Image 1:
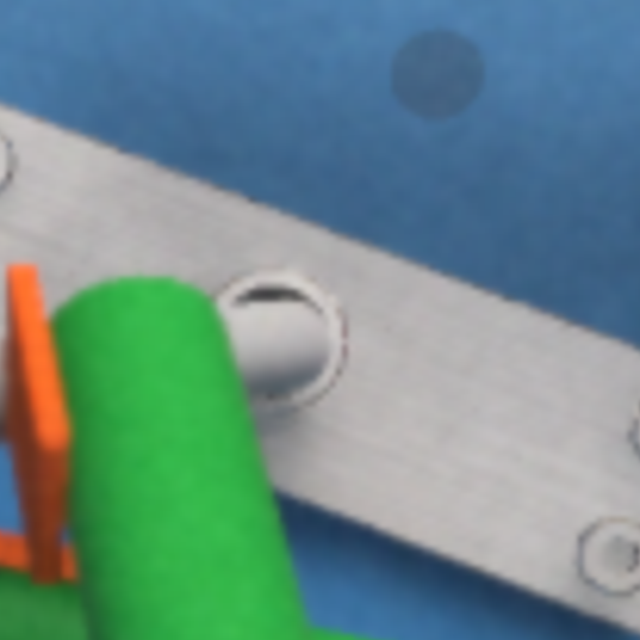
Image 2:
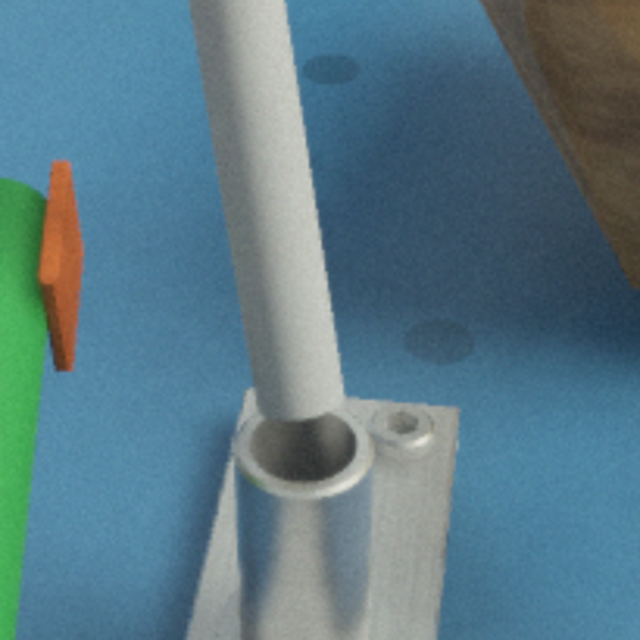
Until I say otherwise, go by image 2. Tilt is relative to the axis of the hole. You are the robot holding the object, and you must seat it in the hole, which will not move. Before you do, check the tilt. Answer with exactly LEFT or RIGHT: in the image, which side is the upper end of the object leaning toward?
LEFT
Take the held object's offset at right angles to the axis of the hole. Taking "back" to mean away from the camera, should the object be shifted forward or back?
back
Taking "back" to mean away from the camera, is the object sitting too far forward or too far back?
too far forward
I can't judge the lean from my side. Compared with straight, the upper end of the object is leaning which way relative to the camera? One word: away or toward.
away
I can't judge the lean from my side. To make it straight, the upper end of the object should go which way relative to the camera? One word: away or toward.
toward
